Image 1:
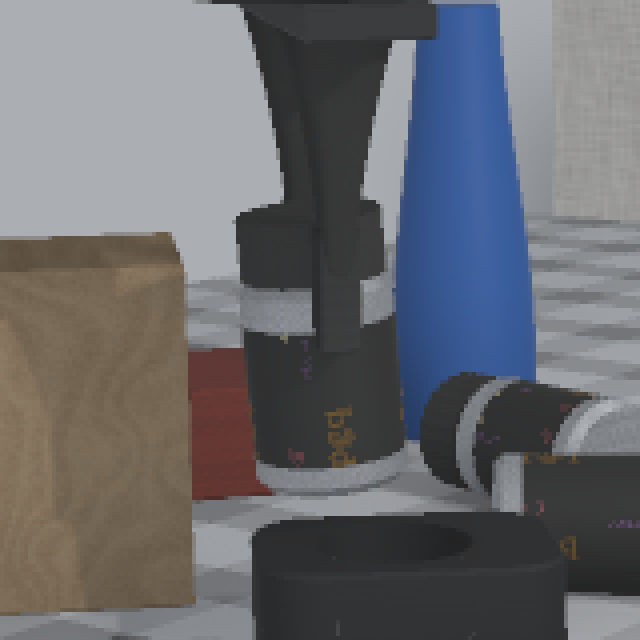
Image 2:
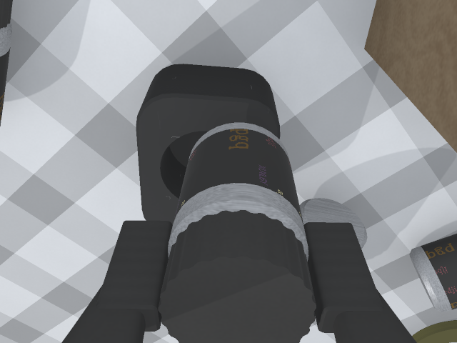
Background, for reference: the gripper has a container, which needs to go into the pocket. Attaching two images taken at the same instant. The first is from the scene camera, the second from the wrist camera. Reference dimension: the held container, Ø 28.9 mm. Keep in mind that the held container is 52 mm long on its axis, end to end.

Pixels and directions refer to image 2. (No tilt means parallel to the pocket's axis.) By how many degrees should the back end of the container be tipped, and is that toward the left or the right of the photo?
2°, toward the right.
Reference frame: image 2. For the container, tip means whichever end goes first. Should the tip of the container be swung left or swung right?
It should be swung left.
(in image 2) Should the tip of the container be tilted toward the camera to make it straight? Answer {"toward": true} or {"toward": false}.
{"toward": true}
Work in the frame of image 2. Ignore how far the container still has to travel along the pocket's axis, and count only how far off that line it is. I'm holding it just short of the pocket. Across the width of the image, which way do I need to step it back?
To the left.
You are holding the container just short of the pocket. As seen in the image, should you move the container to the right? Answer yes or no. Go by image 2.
No
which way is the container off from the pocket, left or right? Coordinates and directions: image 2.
right
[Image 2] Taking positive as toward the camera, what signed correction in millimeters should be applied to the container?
-9.7 mm
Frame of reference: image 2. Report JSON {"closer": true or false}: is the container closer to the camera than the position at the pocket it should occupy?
{"closer": true}
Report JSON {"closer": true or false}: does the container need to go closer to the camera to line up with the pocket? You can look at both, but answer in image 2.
{"closer": false}
